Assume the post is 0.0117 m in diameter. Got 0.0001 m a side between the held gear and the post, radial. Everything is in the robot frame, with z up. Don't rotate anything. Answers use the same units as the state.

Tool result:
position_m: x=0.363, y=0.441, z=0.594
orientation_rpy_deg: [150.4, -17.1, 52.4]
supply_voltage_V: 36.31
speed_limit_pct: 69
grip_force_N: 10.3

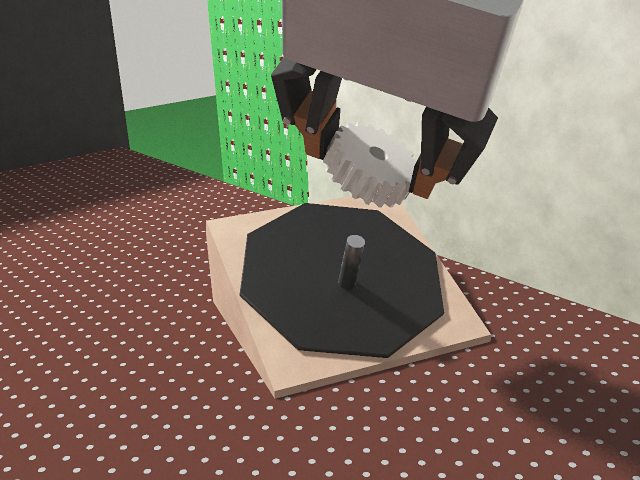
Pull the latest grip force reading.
10.3 N

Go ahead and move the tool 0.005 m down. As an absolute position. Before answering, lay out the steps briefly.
Now at x=0.363, y=0.441, z=0.594
Move by x=0.000, y=0.000, z=-0.005
x: 0.363 + 0.000 = 0.363
y: 0.441 + 0.000 = 0.441
z: 0.594 - 0.005 = 0.589
Final answer: x=0.363, y=0.441, z=0.589
